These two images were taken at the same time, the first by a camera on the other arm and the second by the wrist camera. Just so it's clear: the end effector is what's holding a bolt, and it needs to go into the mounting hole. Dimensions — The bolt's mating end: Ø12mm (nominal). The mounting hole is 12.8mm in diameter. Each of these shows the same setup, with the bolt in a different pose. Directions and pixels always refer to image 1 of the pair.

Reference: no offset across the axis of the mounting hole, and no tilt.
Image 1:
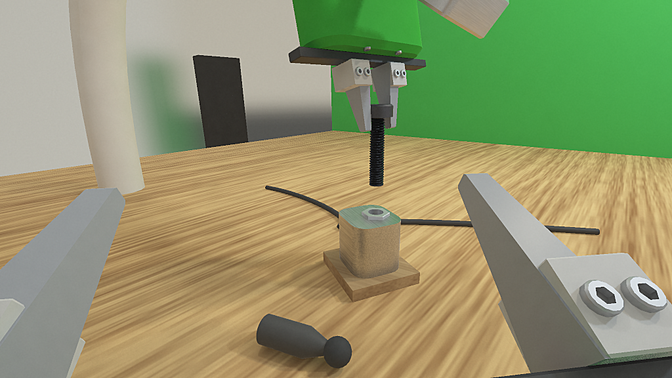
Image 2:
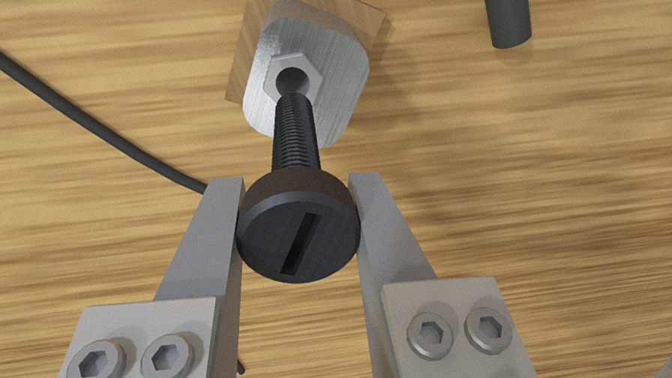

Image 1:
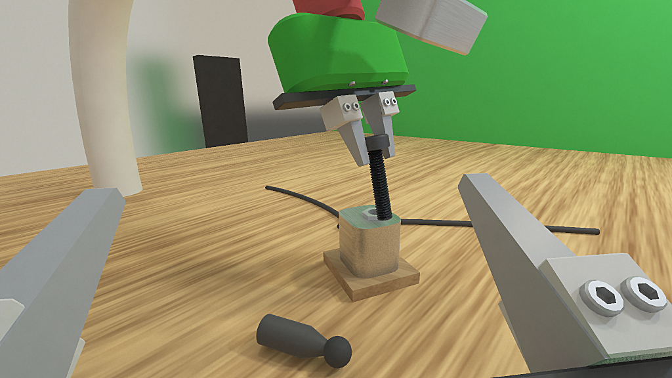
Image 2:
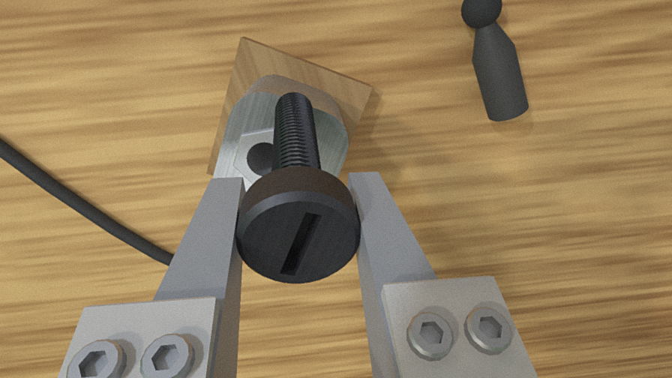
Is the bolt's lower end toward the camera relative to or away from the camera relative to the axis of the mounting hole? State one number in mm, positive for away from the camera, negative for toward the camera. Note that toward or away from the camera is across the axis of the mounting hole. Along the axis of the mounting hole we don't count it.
-19.9
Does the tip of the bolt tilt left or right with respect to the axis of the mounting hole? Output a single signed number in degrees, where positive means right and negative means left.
+10
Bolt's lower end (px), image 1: [384, 218]
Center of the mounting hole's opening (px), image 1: [375, 211]

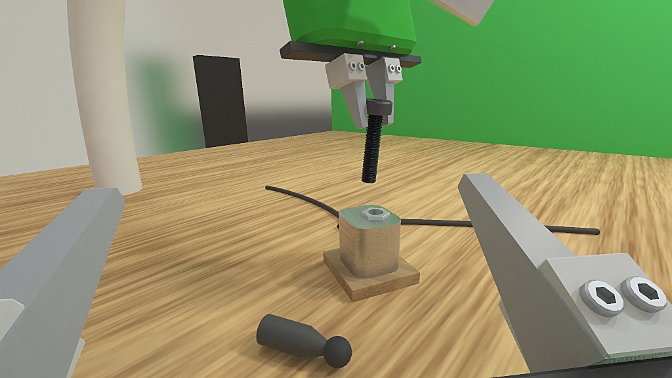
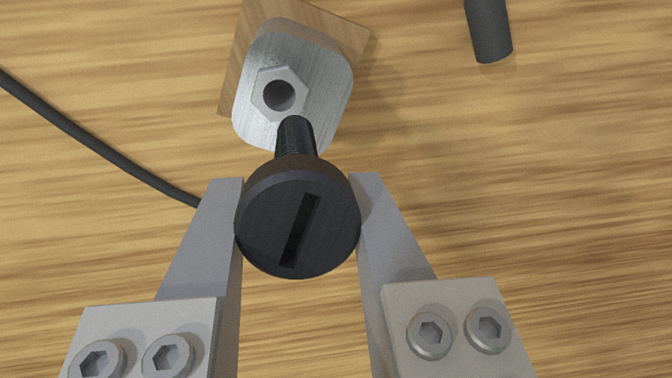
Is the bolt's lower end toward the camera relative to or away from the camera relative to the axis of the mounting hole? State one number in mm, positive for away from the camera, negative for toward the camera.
-1.8
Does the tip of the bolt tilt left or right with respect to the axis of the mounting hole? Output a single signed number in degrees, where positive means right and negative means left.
-5
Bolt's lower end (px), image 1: [368, 181]
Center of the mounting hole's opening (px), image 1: [375, 211]
